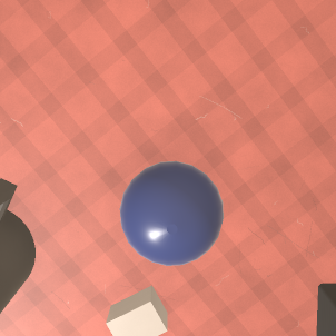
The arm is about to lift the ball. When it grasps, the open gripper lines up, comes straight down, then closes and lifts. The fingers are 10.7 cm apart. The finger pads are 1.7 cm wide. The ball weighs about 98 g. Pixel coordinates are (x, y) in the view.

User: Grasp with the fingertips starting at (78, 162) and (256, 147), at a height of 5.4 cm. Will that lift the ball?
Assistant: No
